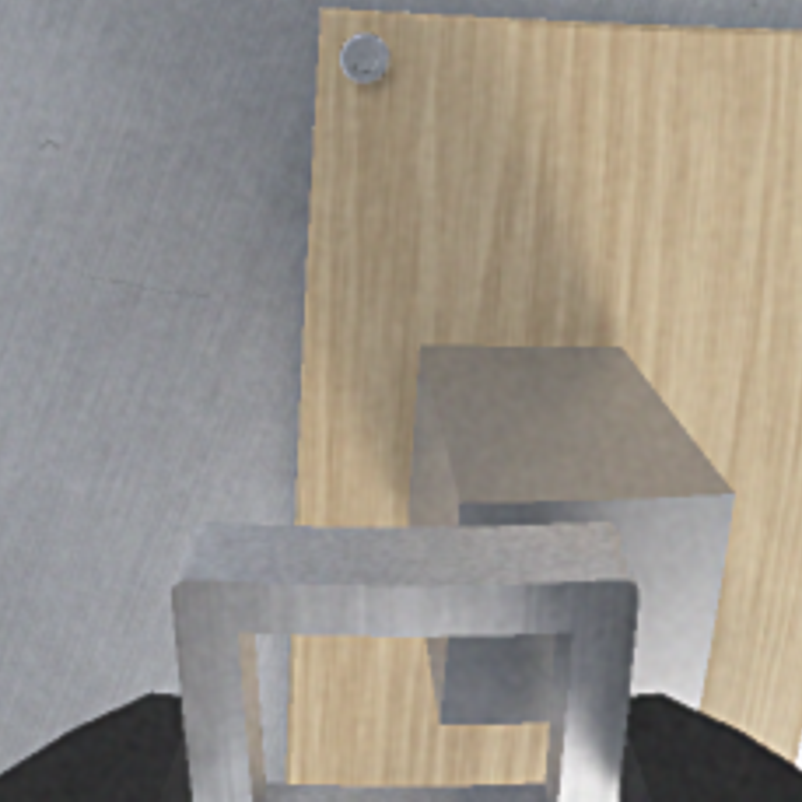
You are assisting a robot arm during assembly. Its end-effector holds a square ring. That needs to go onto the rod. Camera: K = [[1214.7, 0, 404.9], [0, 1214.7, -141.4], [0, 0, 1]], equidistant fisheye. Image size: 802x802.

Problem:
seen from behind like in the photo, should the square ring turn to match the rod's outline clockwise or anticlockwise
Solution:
clockwise
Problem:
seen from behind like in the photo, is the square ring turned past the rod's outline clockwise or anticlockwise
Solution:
anticlockwise
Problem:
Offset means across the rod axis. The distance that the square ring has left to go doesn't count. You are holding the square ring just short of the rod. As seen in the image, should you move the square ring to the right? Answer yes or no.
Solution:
Yes
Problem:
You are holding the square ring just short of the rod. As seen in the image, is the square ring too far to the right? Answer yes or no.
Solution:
No
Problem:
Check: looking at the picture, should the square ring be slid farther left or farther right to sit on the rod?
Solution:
Farther right
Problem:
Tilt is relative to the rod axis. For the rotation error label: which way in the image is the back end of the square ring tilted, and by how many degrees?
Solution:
Left, 5°
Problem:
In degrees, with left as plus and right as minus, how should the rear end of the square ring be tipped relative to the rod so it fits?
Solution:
-5°
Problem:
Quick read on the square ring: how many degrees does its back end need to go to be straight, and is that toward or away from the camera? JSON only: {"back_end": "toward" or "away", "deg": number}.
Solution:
{"back_end": "toward", "deg": 3}
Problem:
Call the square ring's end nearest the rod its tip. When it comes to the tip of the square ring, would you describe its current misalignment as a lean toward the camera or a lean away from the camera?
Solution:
Toward
